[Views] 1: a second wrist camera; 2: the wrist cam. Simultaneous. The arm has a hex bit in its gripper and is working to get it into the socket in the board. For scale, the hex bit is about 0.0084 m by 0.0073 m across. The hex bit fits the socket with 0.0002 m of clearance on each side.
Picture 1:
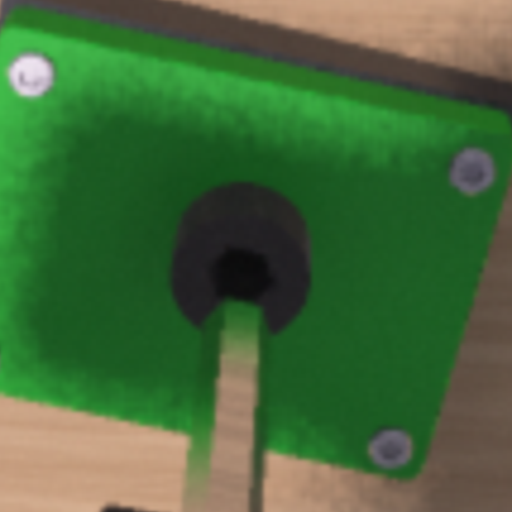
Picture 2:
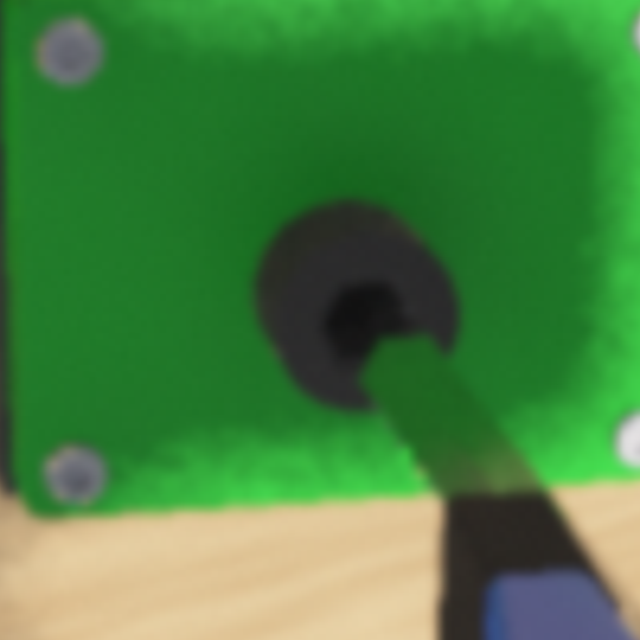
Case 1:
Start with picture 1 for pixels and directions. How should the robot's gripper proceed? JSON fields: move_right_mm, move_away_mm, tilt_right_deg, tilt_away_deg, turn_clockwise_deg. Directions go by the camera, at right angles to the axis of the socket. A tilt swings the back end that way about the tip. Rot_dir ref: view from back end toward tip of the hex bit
{"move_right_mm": 0.0, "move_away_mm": 0.1, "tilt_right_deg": 0, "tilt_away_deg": 0, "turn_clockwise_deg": 0}
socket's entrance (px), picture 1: (240, 279)
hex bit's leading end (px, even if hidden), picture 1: (237, 327)
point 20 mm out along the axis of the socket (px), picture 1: (235, 351)
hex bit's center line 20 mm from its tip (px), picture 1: (230, 407)
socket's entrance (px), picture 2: (368, 323)
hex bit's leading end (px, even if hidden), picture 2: (403, 374)
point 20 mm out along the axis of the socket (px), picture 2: (420, 397)
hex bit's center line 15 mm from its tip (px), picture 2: (447, 434)
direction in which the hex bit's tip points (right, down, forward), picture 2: [-0.10, -0.29, 0.95]
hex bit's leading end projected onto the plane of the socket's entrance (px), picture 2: (368, 324)
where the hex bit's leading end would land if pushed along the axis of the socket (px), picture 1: (240, 278)
